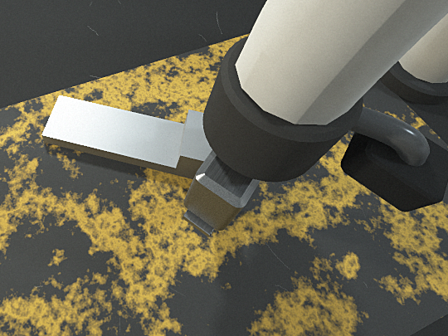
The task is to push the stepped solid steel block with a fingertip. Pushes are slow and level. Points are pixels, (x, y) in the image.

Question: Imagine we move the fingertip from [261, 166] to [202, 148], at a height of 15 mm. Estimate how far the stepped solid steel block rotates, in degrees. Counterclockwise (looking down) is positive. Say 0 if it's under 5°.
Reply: 0
